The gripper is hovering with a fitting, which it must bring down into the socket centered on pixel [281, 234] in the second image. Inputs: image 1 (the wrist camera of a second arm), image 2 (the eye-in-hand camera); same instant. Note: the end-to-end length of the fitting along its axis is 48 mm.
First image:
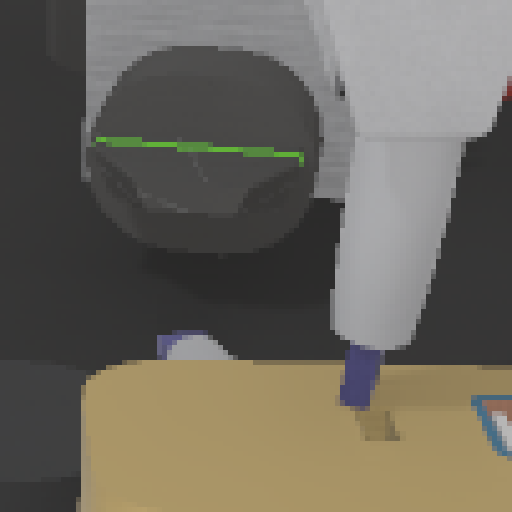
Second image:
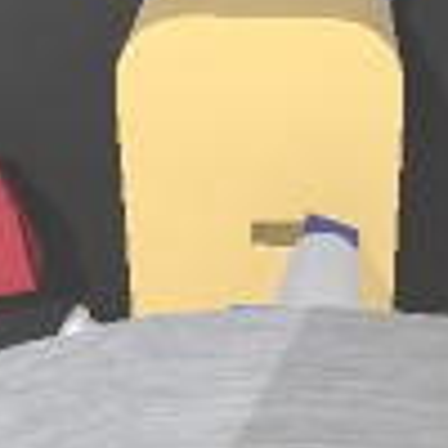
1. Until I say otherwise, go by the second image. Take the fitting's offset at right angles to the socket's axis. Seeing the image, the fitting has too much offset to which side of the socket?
The right
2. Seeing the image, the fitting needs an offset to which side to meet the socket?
The left
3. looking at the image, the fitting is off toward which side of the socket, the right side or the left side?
the right side
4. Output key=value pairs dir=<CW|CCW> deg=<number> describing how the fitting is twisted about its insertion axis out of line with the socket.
dir=CW deg=18
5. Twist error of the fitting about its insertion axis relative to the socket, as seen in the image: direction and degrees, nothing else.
clockwise 18°
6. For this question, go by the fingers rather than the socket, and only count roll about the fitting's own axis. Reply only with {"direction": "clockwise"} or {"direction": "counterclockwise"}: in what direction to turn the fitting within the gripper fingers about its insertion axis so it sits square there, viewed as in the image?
{"direction": "counterclockwise"}
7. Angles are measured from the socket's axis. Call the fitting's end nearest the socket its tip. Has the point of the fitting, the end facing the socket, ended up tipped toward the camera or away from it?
Toward the camera
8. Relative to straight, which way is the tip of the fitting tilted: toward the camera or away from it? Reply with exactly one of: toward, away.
toward
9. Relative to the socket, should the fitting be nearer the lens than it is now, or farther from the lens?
Farther
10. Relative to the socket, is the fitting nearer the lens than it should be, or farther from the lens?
Nearer
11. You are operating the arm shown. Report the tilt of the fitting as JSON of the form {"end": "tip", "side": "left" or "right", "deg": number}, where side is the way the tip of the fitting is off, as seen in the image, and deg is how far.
{"end": "tip", "side": "right", "deg": 6}
